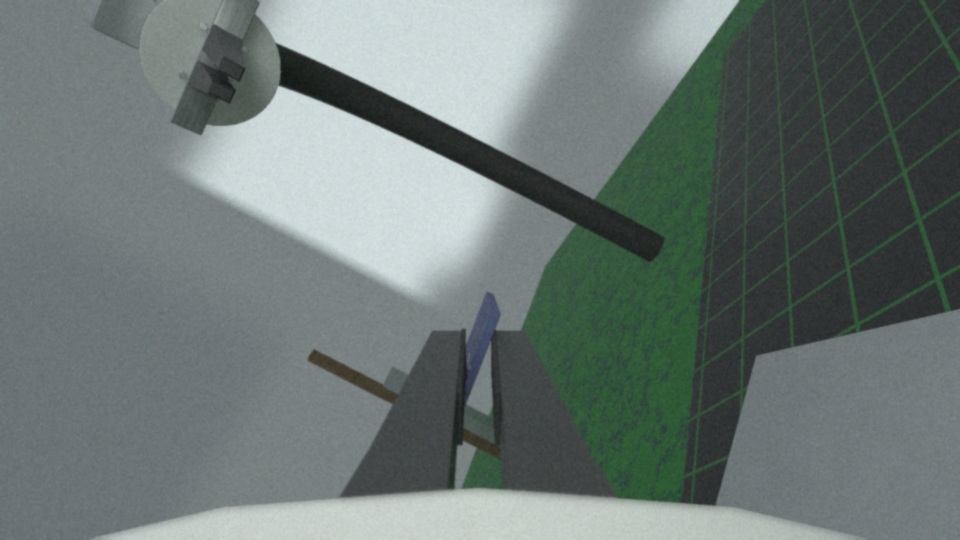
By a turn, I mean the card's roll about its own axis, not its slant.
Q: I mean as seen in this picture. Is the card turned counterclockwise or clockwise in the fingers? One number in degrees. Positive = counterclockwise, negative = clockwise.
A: -21

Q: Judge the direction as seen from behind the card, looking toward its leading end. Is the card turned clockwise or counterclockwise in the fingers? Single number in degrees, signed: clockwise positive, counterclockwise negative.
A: 21

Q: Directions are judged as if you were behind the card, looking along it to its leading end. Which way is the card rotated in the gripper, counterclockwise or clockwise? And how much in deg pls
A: clockwise, 21°

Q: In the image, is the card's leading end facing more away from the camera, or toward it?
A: away

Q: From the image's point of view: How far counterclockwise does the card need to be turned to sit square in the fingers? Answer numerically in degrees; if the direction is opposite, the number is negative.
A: 21
